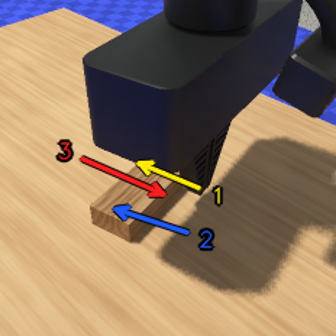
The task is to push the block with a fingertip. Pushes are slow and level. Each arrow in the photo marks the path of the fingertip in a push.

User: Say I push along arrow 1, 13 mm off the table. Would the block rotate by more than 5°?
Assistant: Yes.
